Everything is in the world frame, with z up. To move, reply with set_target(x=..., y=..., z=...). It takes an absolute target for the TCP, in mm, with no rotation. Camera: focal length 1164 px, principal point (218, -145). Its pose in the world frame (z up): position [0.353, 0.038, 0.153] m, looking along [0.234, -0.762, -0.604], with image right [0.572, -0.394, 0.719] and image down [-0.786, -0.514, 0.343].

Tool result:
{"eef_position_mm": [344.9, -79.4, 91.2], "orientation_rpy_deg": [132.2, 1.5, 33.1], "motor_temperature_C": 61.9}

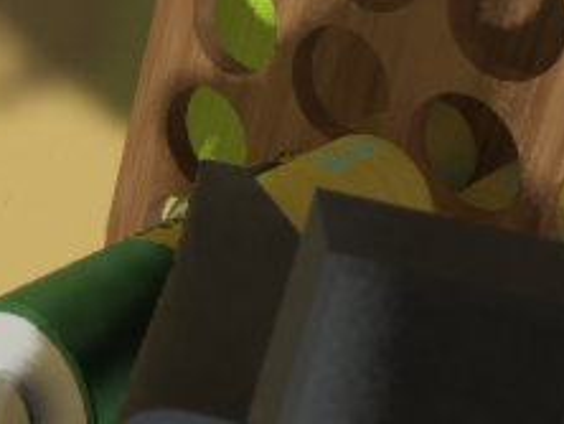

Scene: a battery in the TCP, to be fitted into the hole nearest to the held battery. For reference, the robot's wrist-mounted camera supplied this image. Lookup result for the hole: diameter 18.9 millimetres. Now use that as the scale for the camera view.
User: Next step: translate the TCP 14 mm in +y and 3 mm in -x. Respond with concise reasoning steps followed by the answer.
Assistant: Now at [344.9, -79.4, 91.2]
Move by [-3.0, 14.0, 0.0]
x: 344.9 - 3.0 = 341.9
y: -79.4 + 14.0 = -65.4
z: 91.2 + 0.0 = 91.2
Answer: set_target(x=341.9, y=-65.4, z=91.2)
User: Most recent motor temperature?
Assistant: 61.9 C
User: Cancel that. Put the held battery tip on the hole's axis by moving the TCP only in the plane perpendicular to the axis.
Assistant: set_target(x=344.9, y=-79.4, z=91.2)
